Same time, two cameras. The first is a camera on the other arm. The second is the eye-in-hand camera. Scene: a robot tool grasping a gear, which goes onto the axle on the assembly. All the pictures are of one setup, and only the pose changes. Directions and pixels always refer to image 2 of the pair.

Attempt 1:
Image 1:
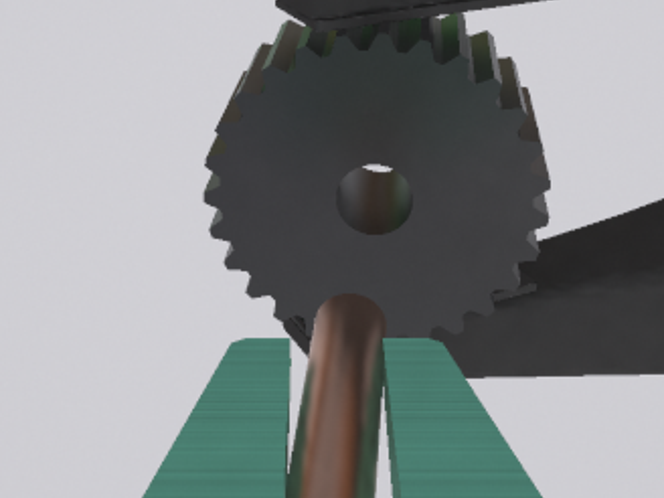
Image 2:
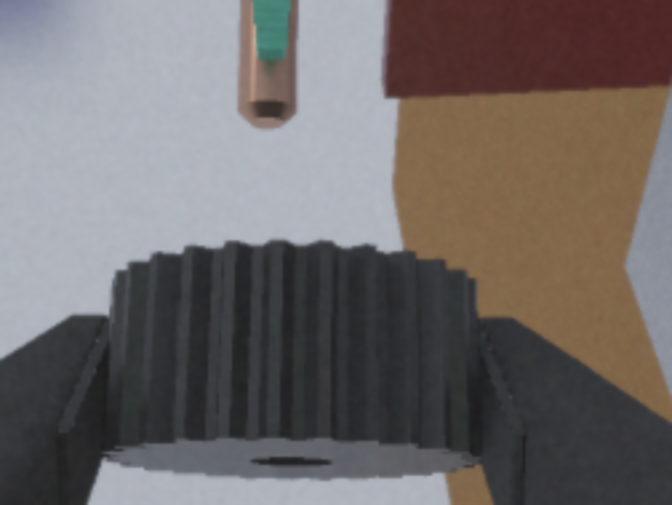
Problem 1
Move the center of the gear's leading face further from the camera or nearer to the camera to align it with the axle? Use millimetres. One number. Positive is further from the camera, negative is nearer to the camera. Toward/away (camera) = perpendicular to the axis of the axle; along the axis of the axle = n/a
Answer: 1.6
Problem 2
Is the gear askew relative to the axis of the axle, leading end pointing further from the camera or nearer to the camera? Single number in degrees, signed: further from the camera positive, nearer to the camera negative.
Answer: 0
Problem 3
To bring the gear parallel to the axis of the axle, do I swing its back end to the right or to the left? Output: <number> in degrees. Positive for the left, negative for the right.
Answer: -1
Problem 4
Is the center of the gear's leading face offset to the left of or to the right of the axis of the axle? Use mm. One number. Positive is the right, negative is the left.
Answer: 3.9

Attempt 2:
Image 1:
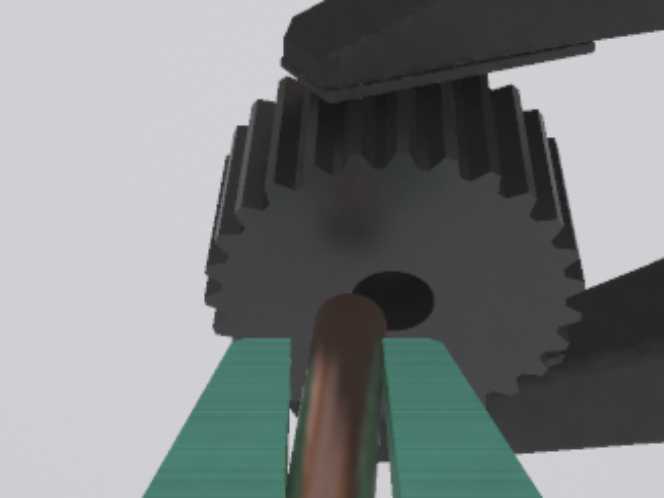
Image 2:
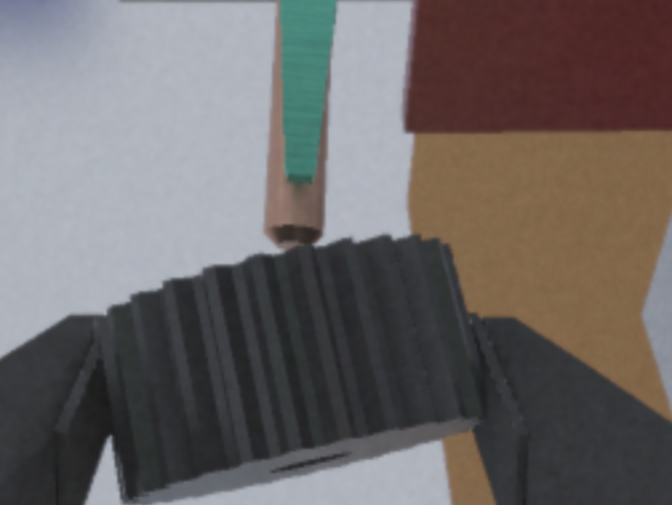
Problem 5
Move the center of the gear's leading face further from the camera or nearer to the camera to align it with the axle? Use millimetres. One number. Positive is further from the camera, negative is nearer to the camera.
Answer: 4.4
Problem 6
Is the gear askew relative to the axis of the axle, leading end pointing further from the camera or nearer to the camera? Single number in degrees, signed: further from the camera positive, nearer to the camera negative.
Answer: -2
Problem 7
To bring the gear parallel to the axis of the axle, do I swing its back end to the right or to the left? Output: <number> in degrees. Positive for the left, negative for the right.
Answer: 15
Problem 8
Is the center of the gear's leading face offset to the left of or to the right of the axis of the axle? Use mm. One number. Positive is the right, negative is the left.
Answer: -2.1

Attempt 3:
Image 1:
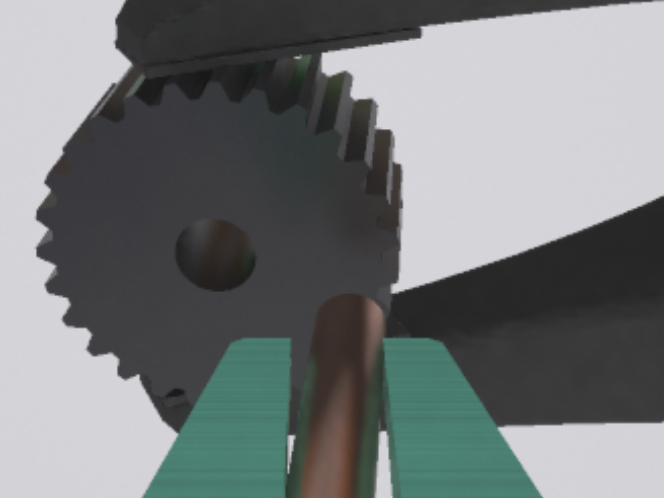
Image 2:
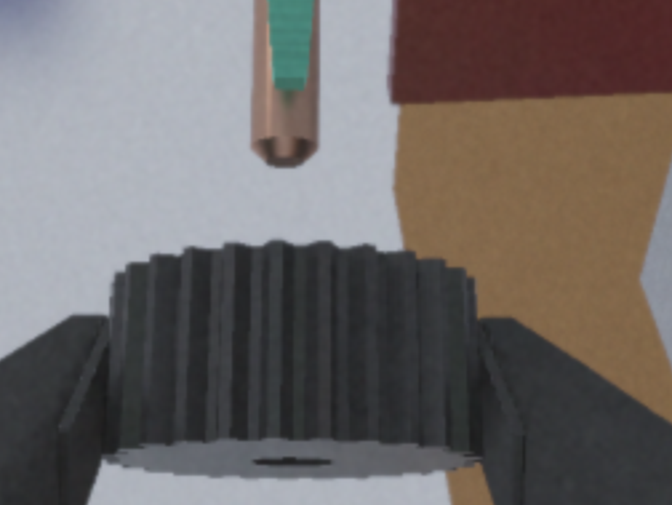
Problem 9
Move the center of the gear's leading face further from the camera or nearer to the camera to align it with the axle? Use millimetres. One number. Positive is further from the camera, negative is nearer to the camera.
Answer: -17.3
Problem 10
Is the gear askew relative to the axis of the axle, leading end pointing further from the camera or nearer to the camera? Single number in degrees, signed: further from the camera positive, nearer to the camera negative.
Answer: 0
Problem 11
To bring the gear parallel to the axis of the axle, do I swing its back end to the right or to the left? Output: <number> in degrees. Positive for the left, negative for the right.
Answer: 0
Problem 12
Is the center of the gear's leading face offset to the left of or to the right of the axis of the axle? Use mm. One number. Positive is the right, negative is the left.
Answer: 1.3

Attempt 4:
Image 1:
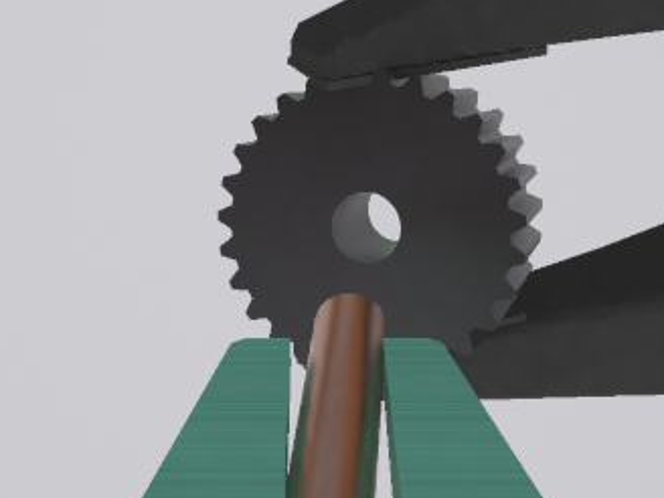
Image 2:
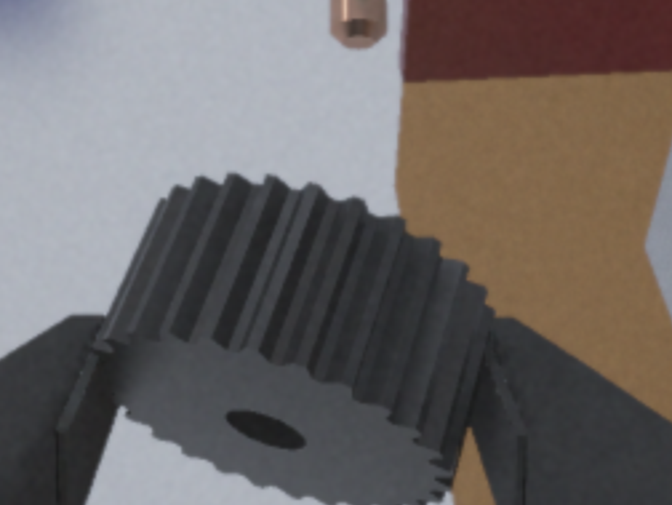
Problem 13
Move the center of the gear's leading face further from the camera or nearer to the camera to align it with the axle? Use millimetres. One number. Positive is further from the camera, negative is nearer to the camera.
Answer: 0.2
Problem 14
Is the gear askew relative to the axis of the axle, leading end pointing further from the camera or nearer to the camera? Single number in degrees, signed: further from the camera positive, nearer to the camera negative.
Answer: 13
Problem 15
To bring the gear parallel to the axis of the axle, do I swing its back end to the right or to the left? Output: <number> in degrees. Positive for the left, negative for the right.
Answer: -18
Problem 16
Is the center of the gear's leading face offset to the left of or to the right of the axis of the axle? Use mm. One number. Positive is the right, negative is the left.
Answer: -5.1

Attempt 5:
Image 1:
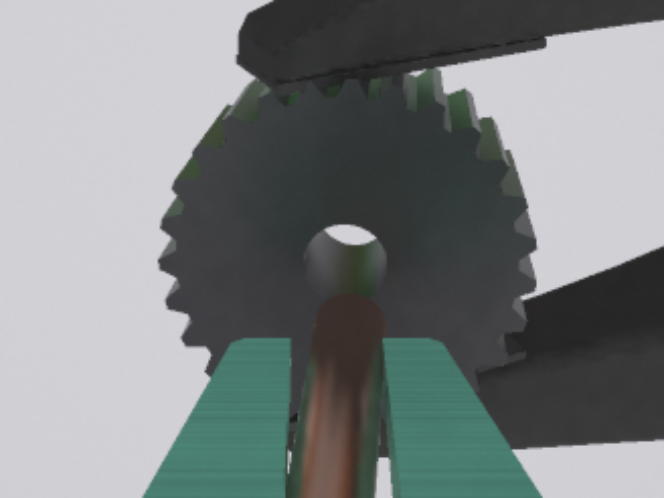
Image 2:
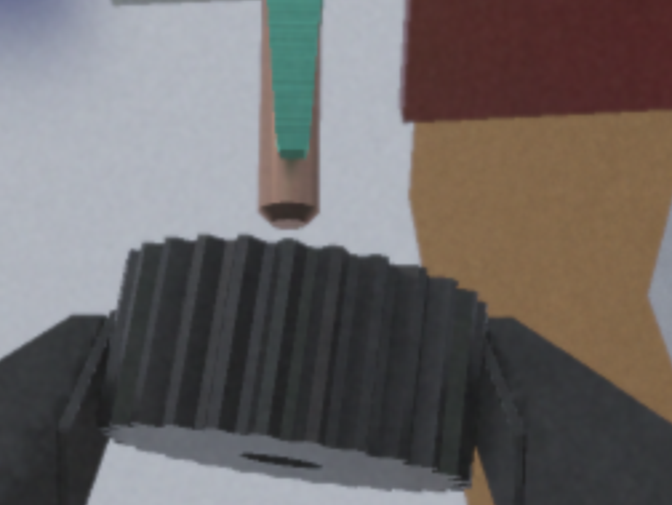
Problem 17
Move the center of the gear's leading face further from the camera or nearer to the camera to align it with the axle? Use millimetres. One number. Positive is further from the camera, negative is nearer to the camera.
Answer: -1.2
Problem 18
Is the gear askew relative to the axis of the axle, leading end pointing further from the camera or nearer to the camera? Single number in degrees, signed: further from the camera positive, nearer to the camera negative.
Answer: 0
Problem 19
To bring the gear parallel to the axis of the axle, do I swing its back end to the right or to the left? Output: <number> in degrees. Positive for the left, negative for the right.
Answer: -8
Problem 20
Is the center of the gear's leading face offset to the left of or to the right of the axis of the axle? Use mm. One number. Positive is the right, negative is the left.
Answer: 2.3

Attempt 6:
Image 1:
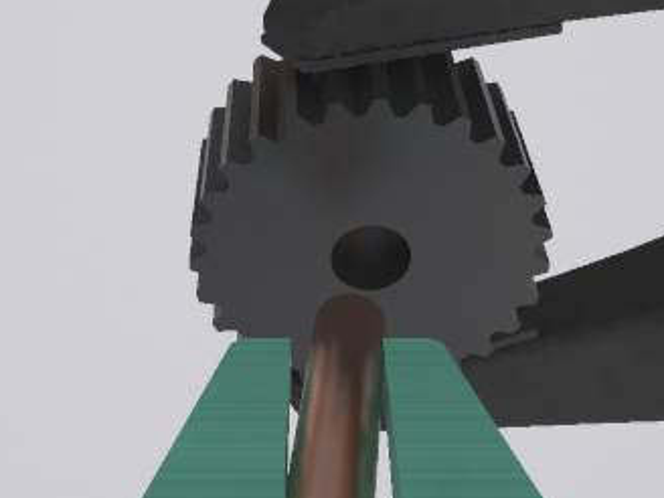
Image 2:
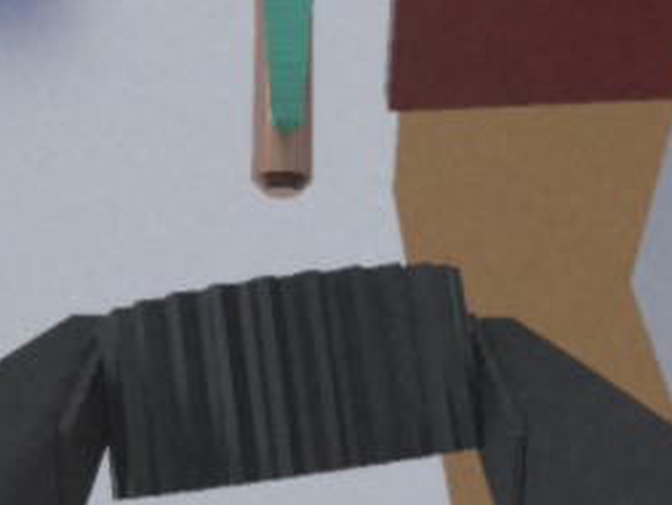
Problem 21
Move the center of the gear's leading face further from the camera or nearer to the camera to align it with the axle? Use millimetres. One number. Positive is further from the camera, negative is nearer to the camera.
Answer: 1.5
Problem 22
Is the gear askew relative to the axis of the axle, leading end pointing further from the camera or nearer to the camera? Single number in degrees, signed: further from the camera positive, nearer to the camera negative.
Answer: -6
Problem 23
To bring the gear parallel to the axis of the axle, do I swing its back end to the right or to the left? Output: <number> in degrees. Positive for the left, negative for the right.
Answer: 8
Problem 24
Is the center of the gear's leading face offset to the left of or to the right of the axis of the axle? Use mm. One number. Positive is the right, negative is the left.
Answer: 0.0
